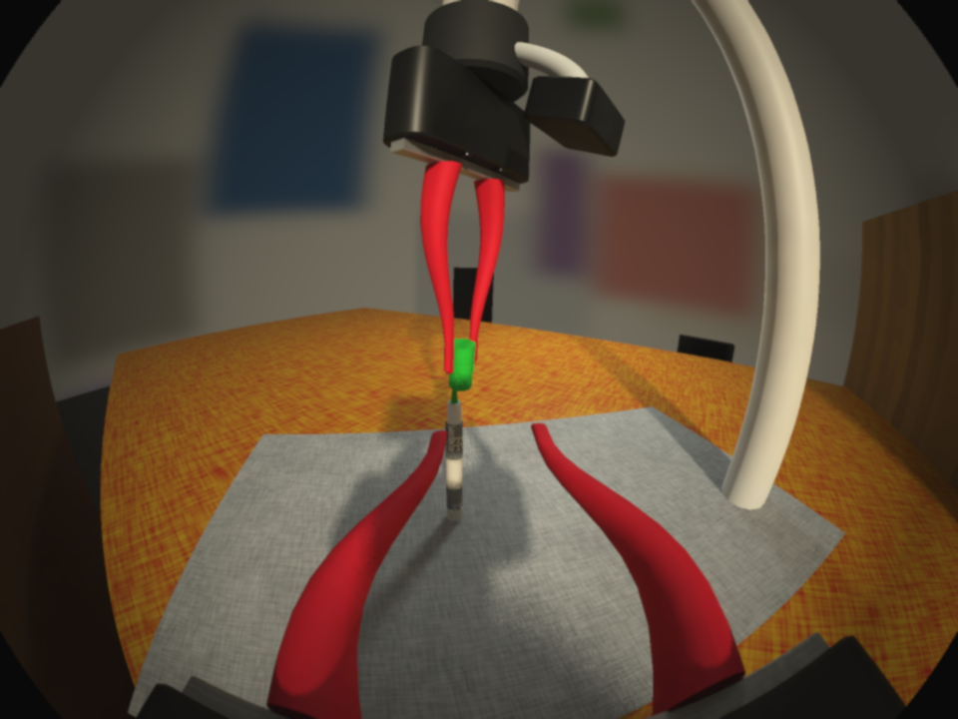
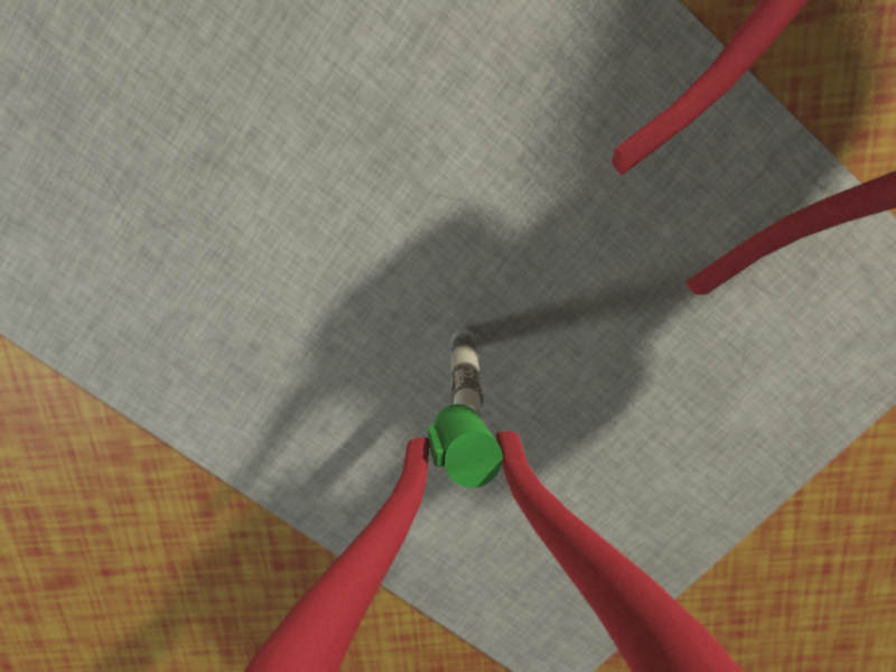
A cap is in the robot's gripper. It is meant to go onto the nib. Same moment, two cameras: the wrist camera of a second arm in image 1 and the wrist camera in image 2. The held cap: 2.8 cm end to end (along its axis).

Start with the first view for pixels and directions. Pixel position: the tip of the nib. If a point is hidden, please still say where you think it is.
(454,388)
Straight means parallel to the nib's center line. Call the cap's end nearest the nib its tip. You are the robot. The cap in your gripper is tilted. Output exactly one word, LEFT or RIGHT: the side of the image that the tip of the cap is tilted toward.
LEFT
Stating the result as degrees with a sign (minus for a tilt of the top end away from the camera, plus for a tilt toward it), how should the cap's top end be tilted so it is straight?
-12°
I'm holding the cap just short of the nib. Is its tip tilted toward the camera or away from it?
Away from the camera.
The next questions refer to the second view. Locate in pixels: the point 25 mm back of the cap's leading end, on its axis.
(471,455)
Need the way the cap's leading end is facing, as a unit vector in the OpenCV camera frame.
[-0.13, -0.10, 0.99]
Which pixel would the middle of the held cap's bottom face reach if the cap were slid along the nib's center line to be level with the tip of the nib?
(456,424)
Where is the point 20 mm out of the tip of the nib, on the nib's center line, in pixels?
(470,462)
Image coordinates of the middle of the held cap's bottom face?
(457,426)
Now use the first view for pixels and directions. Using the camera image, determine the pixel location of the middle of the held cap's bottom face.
(460,385)
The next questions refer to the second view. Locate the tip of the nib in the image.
(468,429)
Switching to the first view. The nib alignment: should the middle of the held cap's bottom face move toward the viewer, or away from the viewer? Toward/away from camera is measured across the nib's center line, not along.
Toward
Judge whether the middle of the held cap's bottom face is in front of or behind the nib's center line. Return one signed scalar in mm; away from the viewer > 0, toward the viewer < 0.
1.7
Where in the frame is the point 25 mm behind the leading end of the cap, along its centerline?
(462,348)
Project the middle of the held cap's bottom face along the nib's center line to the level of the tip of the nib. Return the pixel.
(460,387)
